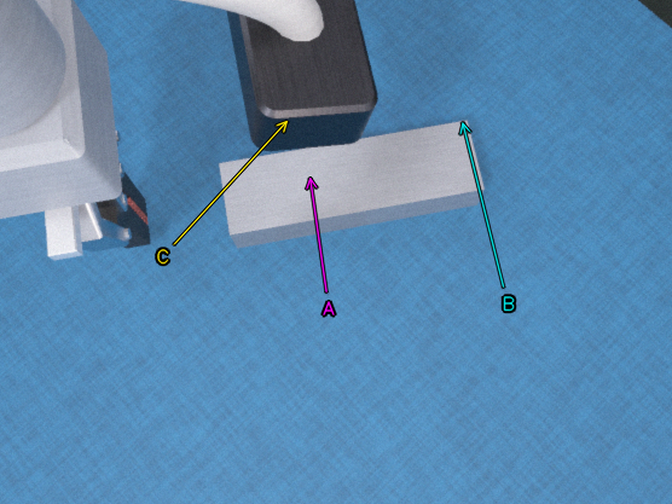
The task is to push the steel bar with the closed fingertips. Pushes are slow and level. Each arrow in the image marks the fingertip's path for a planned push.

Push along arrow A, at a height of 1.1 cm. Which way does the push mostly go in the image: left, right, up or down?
up

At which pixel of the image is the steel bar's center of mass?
[351, 184]

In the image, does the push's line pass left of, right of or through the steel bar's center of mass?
Left of it

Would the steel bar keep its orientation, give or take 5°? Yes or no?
No
